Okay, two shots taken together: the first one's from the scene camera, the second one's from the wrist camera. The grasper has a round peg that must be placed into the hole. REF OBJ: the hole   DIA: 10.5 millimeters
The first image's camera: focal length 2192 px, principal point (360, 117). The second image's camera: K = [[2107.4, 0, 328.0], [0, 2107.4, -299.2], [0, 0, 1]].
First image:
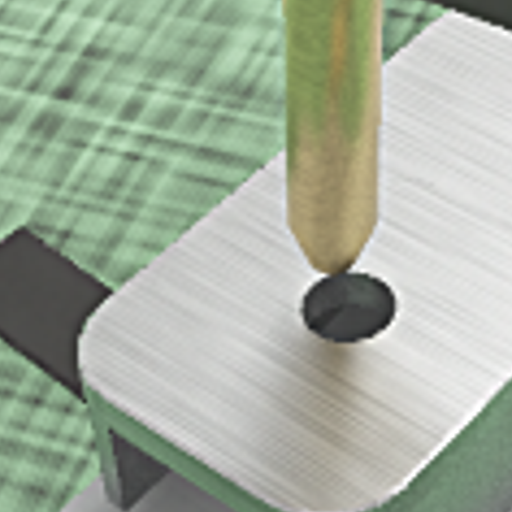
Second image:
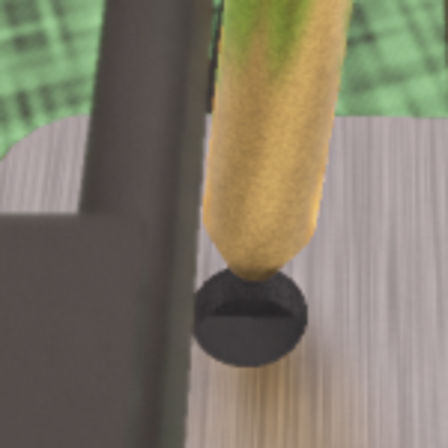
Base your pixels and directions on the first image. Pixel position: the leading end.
(332, 258)
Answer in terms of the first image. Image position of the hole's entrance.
(348, 306)
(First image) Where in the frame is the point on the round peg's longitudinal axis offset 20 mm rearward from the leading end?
(332, 112)
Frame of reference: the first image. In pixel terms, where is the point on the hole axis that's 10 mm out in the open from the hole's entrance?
(343, 242)
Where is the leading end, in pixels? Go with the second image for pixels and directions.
(254, 254)
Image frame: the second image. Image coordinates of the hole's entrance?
(248, 314)
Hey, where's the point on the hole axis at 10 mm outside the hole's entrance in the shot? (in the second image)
(246, 248)
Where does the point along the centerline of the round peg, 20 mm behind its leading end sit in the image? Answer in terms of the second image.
(273, 111)
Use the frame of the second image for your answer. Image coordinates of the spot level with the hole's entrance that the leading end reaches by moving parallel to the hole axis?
(255, 292)
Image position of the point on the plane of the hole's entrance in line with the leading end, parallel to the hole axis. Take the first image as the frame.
(335, 294)
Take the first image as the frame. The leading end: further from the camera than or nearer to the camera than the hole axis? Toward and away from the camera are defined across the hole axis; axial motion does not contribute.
further
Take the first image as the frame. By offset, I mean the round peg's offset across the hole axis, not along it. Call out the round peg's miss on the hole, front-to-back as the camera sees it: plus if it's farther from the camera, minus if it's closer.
+2.0 mm
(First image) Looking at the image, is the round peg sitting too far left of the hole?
Yes
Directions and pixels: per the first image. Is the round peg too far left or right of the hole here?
left
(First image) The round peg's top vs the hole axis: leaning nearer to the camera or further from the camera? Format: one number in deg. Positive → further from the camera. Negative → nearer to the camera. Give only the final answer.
+4
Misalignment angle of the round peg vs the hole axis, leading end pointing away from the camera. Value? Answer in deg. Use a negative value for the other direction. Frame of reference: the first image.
-4
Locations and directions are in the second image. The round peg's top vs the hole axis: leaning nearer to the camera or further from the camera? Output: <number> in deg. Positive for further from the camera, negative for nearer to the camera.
0
